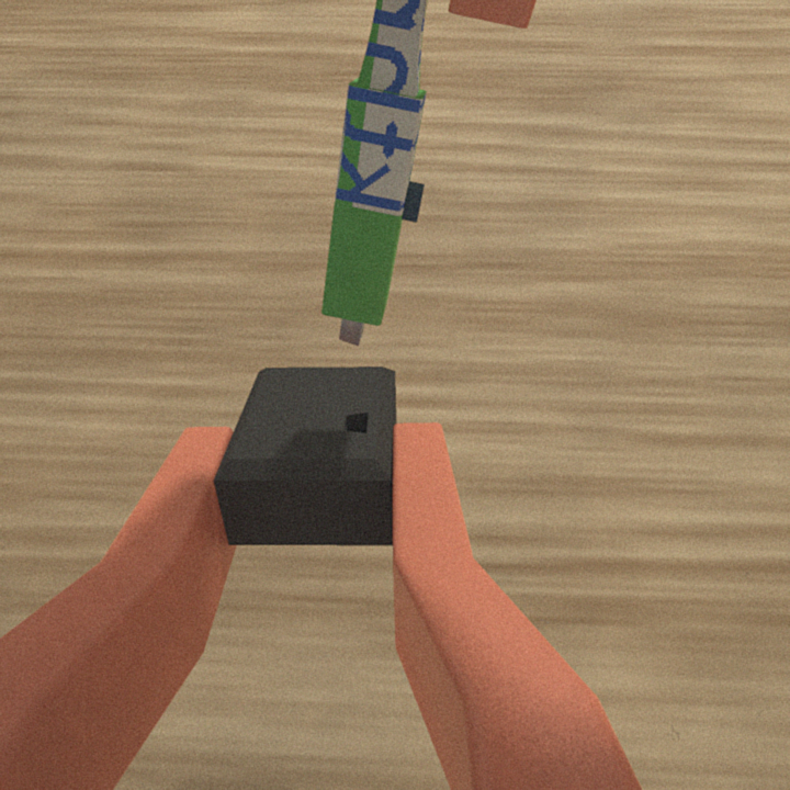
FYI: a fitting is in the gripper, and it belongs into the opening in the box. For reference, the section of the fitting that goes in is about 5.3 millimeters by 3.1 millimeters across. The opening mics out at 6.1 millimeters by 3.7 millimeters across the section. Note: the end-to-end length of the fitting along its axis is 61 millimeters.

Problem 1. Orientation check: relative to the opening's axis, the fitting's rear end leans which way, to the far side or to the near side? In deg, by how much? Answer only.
Near side, 1.5°
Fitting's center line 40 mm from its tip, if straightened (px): (329, 22)
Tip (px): (351, 336)
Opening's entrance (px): (356, 422)
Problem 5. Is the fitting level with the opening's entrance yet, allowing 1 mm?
No
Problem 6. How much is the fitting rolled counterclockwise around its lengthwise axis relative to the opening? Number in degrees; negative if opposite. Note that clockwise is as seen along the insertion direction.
-4.1
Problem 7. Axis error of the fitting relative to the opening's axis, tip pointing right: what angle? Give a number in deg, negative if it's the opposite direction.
-11.2
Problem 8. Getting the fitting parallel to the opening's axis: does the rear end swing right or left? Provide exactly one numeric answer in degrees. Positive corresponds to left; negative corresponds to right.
11.2
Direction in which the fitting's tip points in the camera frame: [-0.17, 0.83, 0.54]
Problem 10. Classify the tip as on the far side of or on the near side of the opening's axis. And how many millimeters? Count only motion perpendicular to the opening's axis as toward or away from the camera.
0.0 mm
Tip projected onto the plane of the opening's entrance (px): (356, 422)
